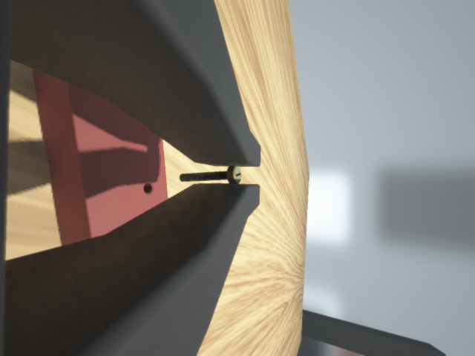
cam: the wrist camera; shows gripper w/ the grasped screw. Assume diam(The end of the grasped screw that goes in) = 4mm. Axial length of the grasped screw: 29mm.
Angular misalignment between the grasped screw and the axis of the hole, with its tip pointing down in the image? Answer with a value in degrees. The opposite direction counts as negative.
3.6
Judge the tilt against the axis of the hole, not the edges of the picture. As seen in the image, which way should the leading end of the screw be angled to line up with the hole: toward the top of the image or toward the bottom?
top
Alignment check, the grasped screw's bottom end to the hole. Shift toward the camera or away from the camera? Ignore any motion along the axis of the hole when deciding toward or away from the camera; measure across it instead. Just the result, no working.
toward
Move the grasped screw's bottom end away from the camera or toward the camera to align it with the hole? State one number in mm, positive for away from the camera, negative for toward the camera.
-3.3
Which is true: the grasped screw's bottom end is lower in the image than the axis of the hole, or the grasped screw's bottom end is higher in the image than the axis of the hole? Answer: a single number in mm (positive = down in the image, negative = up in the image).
-5.5
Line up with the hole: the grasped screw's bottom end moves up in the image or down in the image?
down
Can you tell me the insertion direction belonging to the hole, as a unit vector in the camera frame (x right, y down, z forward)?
[-0.92, -0.02, 0.39]
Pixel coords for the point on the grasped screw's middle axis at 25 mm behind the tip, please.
(230, 175)
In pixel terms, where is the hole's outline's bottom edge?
(148, 193)
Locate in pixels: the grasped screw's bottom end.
(181, 177)
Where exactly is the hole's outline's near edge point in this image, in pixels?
(144, 188)
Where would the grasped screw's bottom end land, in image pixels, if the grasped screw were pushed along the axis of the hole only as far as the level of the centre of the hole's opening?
(154, 177)
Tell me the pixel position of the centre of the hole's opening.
(148, 188)
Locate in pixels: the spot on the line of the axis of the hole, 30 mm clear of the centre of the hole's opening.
(201, 191)
